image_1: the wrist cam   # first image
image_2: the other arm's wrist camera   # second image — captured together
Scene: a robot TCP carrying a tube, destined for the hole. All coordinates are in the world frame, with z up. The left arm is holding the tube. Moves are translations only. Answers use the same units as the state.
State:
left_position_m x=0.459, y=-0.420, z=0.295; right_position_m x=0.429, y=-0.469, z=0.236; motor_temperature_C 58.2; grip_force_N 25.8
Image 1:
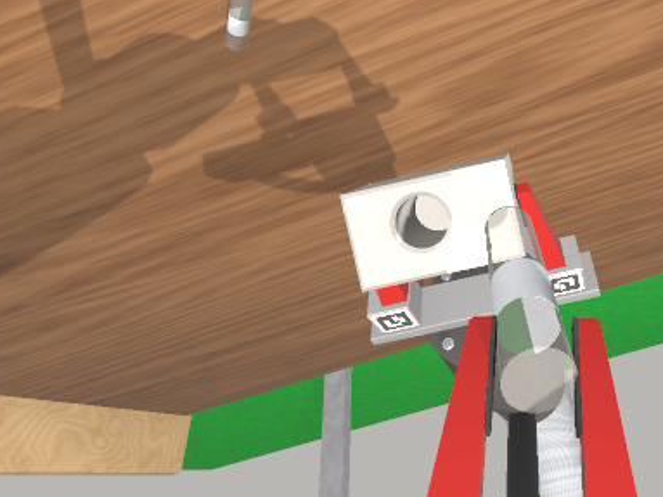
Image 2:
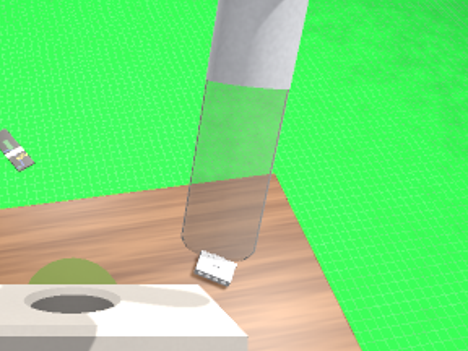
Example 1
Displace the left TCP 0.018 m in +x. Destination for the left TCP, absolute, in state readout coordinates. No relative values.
x=0.477, y=-0.420, z=0.295
